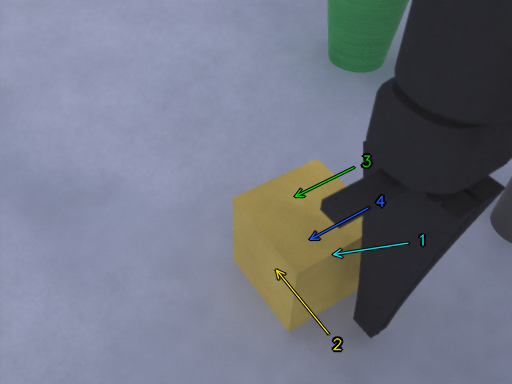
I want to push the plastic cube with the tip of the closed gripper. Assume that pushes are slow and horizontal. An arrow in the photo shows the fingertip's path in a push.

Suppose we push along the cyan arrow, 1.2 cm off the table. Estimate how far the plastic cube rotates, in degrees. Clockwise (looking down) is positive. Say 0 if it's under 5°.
0
